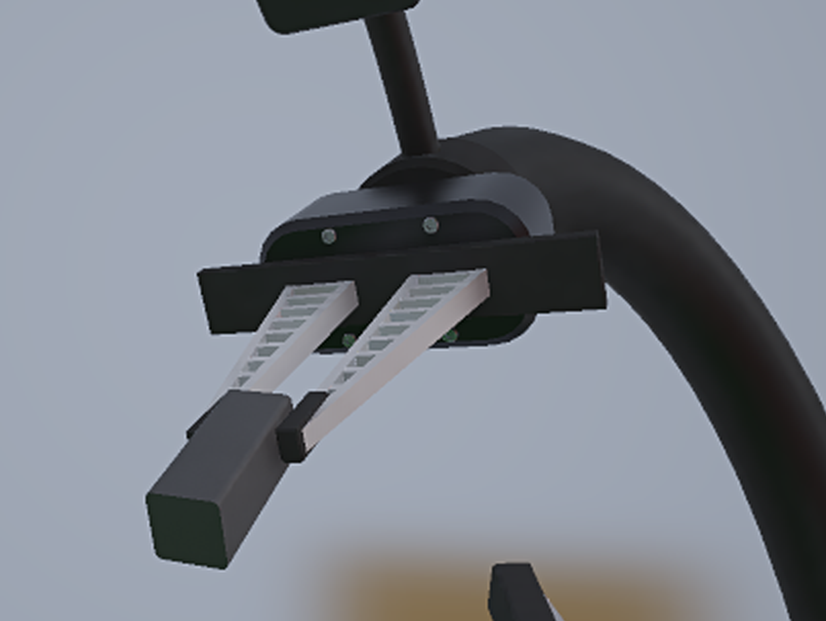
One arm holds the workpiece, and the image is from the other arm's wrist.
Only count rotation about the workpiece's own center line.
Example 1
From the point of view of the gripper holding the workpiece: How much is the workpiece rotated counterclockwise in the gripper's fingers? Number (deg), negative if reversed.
8

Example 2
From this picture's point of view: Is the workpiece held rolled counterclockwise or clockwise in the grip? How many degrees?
8° clockwise
